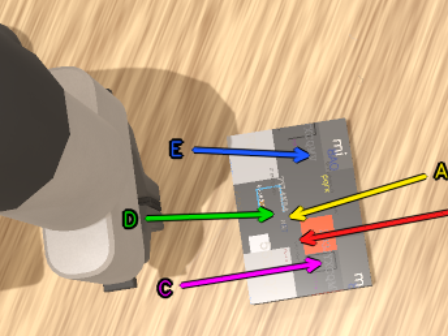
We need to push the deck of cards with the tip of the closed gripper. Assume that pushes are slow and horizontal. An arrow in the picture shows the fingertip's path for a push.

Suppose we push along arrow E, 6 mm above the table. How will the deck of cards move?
It slides, and turns clockwise by about 35° (seen from above).
